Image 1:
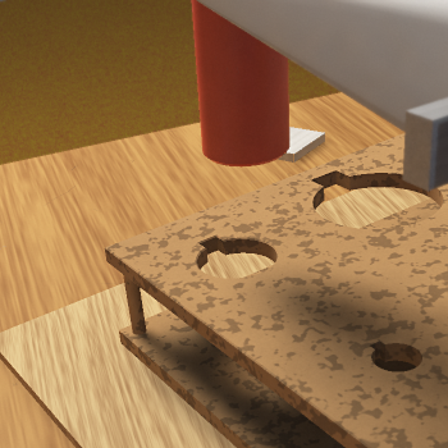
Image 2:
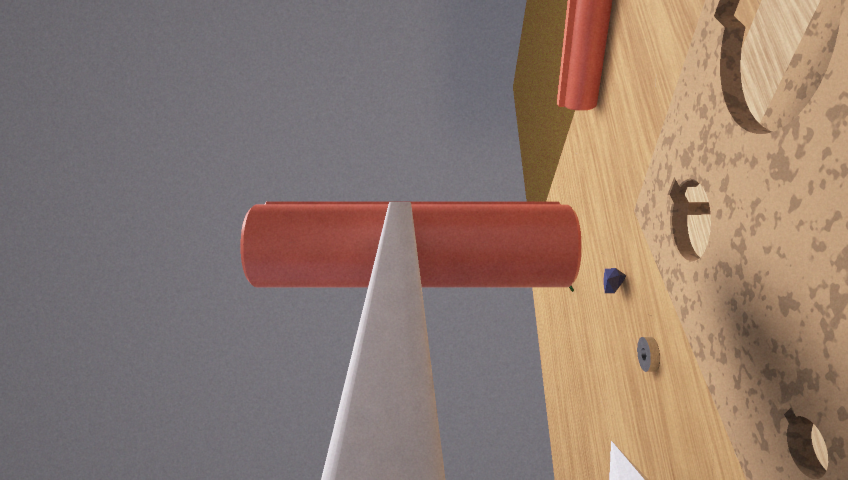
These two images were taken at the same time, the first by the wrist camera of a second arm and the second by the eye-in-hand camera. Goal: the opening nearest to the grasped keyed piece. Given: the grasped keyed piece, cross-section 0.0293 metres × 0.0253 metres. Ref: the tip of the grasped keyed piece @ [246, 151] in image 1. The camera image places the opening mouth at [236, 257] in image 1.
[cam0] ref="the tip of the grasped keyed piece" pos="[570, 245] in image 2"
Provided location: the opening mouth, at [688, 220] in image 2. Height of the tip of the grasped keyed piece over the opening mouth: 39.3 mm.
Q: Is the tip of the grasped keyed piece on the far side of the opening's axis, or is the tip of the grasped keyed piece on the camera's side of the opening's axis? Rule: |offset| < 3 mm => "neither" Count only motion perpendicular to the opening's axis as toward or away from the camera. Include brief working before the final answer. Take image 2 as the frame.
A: Image 2: tip at [570, 245], opening at [688, 220]
Image 1: tip at [246, 151], opening at [236, 257]
Let g be the gap along the axis, d the offset away from image 2's camera, and s the offset downward in image 2
s ≈ 7.0 mm
In image 2 it looks 32.4 mm out along the axis: 0.9 g + 0.43 d - 0.01 s = 32.4
In image 1 it looks 5.4 mm across the axis (right is positive): -0.98 d - 0.22 s = 5.4
Solving: g = 39.5 mm, d = -7.1 mm
Final answer: Camera's side
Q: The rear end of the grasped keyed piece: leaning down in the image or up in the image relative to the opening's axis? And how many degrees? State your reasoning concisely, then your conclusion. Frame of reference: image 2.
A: Tip at [570, 245]
50 mm back along its center line: [406, 245]
If it were straight, that would be at [407, 249]
The difference has a component of 3.6 px up in the image
At about 3.26 px/mm, that's 3.6 / 3.26 = 1.1 mm
Its rear end leans asin(1.1 / 50) = 1° that way, so its tip points down in the image
Final answer: Up, 1 deg
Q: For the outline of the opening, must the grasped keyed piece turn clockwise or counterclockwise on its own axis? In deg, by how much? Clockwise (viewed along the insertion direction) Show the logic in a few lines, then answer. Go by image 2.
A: Across its tip, its midline runs from [562, 215] to [579, 280]
Matched to the opening, that would run from [562, 216] to [579, 279]
So it's rolled about 1° clockwise
Final answer: Counterclockwise, 1 deg
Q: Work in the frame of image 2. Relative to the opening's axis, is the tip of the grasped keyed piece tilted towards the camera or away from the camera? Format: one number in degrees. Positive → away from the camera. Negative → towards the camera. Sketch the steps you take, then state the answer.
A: If it were straight, the grasped keyed piece would be seen about 76° from end-on
It's seen about 74° from end-on
Its rear end leans 76 - 74 = 2° towards the camera, so its tip points away from the camera
Final answer: 2
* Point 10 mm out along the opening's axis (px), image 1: [234, 229]
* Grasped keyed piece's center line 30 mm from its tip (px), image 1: [241, 48]
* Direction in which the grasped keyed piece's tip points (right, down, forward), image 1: [0.10, 0.85, 0.51]
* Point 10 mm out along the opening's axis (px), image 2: [657, 221]
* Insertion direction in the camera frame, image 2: [1.00, -0.02, -0.02]
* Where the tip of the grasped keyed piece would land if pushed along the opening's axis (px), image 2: [700, 243]
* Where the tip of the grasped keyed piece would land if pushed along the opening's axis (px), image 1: [255, 268]
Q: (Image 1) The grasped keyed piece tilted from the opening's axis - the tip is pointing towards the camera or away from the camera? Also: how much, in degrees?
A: Towards, 1 deg
